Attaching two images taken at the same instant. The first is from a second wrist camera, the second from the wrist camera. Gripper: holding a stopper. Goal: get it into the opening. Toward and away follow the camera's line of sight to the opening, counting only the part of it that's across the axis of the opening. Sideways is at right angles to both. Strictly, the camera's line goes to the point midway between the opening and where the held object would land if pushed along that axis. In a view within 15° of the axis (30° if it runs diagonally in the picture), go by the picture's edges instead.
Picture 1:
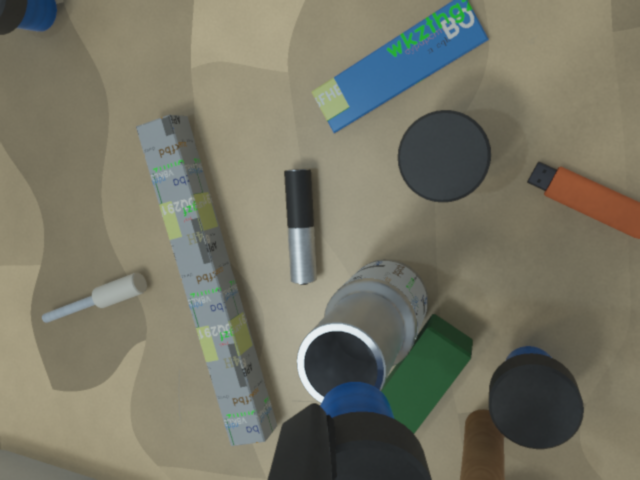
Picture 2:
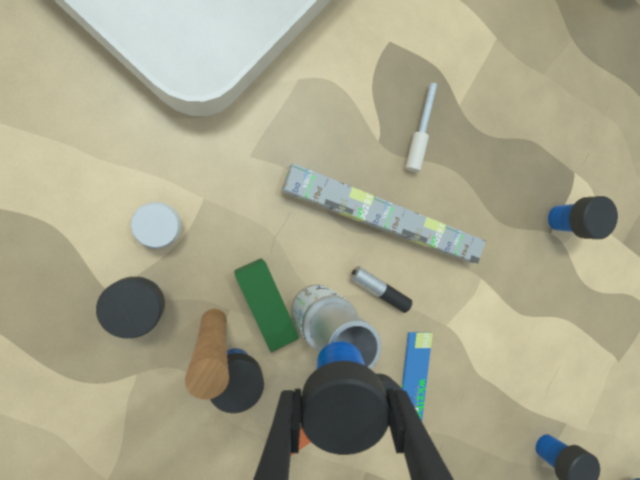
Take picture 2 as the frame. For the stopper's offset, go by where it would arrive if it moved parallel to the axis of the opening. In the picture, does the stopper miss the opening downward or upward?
It misses downward in the picture.
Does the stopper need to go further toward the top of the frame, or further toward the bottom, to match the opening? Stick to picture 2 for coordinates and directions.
Further toward the top
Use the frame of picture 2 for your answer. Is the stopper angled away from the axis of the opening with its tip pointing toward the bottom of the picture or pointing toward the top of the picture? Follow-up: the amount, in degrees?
10° up
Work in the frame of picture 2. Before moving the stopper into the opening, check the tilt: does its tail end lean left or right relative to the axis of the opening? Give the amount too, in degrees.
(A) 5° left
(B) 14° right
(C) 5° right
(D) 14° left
D
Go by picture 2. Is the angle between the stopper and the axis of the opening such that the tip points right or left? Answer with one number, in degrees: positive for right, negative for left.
14
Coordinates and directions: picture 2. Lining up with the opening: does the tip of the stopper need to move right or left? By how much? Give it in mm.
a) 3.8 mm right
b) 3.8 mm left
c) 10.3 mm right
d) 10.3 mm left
c
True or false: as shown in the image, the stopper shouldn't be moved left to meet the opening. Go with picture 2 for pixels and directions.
True
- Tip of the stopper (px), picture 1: (354, 414)
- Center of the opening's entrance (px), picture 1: (339, 367)
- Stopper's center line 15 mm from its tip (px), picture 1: (358, 450)
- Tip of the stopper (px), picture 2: (339, 361)
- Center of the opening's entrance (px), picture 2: (355, 349)
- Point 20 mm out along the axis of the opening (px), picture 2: (373, 367)
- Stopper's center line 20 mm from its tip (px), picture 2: (342, 393)
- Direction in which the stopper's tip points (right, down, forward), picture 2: [0.00, -0.26, 0.97]
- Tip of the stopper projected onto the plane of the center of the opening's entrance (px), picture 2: (332, 353)
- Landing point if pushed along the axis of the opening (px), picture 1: (363, 397)
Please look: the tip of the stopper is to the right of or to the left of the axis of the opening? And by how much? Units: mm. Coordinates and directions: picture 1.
9.6 mm right
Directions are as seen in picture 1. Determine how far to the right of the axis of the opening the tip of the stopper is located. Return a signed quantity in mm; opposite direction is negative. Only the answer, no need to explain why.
9.6
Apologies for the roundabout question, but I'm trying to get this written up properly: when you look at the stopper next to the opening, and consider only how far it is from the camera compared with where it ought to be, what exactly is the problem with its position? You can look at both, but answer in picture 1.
It's too far from the camera
